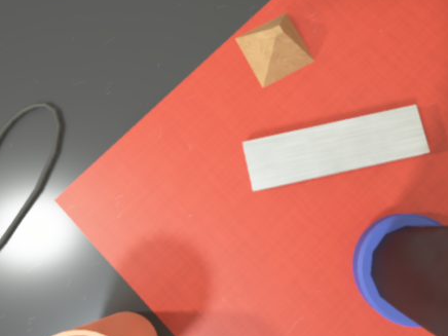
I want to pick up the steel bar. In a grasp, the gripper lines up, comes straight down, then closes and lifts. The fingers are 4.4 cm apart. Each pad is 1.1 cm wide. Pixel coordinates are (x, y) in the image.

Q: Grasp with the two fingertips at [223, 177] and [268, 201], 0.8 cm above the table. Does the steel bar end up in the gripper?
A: No
